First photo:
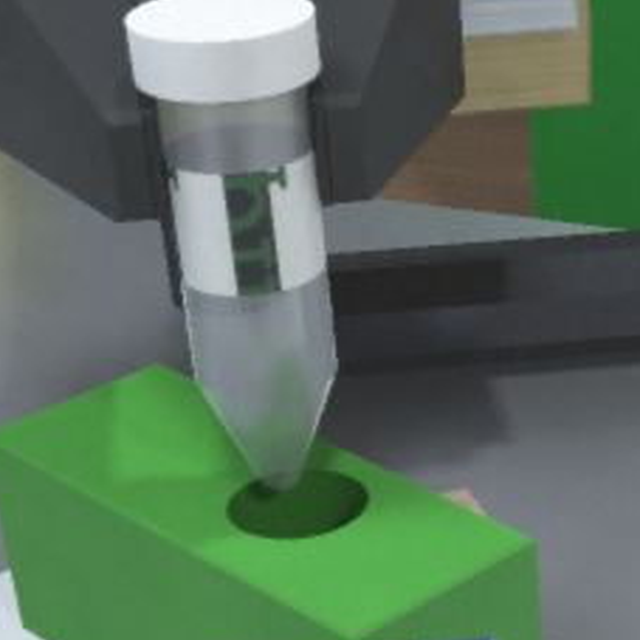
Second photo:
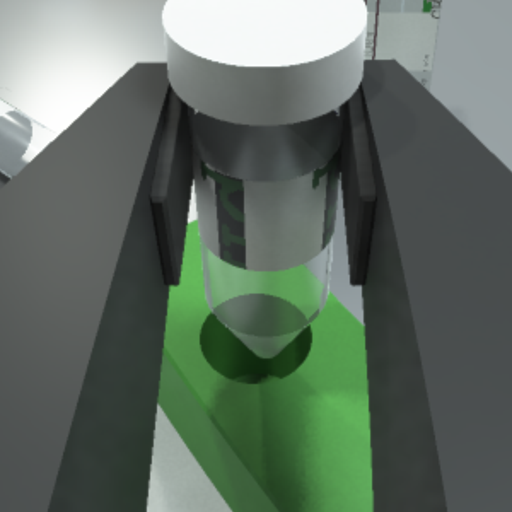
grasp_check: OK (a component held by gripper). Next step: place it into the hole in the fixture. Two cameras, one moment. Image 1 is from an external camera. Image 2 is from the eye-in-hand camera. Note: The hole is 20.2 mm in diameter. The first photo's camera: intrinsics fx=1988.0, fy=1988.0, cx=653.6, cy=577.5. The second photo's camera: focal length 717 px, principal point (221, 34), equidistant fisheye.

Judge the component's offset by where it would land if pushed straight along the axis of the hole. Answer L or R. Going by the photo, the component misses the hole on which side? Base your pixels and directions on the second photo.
R

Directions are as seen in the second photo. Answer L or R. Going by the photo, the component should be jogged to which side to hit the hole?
L

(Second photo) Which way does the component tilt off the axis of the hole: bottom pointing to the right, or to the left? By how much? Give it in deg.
0°

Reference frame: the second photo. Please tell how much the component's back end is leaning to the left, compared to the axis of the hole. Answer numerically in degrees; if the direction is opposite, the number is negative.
0

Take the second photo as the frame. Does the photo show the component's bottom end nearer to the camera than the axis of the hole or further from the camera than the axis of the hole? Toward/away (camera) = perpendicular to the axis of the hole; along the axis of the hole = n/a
nearer

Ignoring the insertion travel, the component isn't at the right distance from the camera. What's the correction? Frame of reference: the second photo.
Move it farther from the camera.

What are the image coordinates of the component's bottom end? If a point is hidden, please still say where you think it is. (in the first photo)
(280, 481)

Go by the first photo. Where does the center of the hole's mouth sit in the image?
(297, 503)

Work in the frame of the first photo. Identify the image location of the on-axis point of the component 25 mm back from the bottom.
(260, 321)

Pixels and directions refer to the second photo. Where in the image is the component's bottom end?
(266, 347)

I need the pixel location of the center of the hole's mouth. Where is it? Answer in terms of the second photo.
(255, 336)

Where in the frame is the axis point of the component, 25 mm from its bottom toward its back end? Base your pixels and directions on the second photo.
(266, 255)

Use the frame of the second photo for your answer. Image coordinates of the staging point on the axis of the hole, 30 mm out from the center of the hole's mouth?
(253, 225)

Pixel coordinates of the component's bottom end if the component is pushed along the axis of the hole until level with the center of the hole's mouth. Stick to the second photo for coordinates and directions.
(266, 353)

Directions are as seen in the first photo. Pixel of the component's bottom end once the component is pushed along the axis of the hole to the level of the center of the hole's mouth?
(282, 493)
